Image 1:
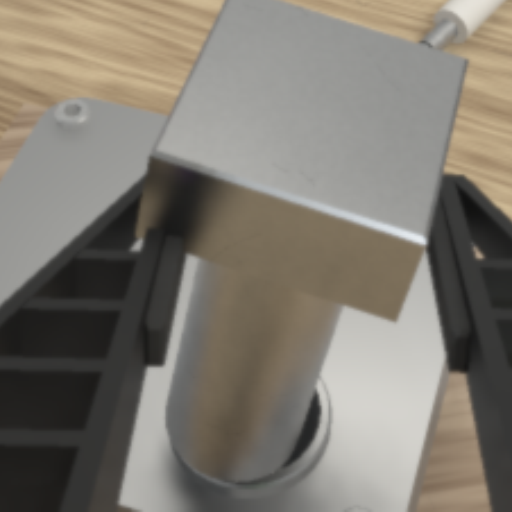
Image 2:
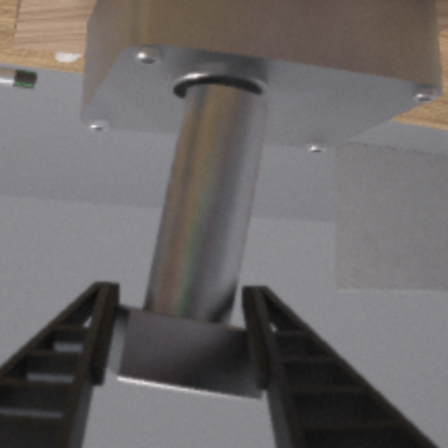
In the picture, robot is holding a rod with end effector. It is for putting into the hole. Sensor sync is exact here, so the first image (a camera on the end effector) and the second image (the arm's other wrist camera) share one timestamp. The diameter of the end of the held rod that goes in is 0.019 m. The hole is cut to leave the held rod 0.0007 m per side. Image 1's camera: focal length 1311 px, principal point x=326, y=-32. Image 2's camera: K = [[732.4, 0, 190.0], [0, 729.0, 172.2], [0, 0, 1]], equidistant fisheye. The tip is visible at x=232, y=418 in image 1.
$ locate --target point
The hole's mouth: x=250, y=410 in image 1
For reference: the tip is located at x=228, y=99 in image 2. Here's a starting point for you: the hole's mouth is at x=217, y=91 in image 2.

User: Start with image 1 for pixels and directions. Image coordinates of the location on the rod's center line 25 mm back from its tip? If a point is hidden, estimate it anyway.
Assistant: x=263, y=309
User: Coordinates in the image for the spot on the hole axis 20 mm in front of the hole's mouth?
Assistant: x=249, y=327
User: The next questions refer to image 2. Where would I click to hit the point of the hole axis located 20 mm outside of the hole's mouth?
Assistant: x=216, y=177
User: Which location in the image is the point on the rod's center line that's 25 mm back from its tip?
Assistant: x=207, y=208
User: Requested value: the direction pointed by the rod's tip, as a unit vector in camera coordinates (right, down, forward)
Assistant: [0.19, -0.96, 0.18]
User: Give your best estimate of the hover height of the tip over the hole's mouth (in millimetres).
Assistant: 2.7 mm
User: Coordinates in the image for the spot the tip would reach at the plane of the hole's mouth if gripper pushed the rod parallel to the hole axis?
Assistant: x=228, y=88
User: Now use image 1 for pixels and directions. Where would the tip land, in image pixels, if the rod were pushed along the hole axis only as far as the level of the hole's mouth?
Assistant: x=233, y=428
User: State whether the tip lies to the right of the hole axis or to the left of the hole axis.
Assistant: left
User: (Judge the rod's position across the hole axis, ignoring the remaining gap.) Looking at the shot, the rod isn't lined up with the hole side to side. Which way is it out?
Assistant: Left
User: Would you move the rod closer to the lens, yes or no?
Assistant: No
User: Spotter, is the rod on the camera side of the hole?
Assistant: Yes
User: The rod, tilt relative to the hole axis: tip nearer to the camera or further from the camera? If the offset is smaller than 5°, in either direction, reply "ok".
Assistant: ok
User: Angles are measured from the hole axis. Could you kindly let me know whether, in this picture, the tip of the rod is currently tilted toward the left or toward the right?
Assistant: The tip is tilted toward the left.
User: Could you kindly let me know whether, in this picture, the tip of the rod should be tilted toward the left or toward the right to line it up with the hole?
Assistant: The tip should be tilted toward the right.
